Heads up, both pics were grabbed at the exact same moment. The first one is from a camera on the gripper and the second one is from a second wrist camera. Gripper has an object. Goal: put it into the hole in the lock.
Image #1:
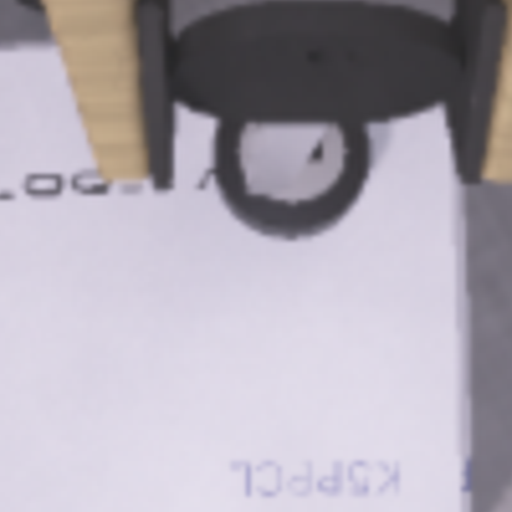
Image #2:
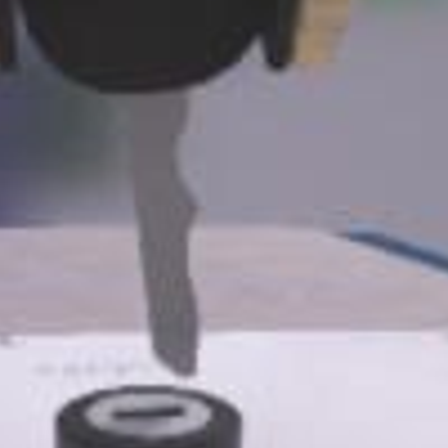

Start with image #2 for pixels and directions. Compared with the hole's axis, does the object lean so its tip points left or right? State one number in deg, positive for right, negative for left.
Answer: +6
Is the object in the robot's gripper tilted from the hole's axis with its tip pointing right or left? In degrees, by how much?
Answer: 6 deg right
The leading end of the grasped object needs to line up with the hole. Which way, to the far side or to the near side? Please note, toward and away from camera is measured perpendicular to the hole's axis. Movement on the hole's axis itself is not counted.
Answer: near side
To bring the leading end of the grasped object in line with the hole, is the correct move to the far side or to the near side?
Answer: near side
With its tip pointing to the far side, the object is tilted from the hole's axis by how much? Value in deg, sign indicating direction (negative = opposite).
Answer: +2
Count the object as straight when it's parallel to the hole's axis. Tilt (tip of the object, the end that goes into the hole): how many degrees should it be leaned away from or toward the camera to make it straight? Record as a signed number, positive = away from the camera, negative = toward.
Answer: -2°
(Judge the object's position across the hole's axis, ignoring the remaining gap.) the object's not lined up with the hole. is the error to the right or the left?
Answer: to the right
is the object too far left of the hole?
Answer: no
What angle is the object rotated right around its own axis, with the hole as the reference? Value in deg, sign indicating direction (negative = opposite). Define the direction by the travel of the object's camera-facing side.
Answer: 0
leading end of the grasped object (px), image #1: (256, 186)
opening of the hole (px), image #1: (291, 151)
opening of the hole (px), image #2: (148, 413)
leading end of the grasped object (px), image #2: (187, 374)
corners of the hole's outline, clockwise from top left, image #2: (111, 410), (184, 408), (187, 417), (111, 419)
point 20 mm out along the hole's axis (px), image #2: (149, 226)
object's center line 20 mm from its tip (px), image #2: (168, 195)
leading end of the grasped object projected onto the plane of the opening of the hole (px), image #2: (187, 397)
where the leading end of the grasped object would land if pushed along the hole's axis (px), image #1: (255, 190)
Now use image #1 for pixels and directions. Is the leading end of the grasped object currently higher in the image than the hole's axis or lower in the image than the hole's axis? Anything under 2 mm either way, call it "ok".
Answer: lower
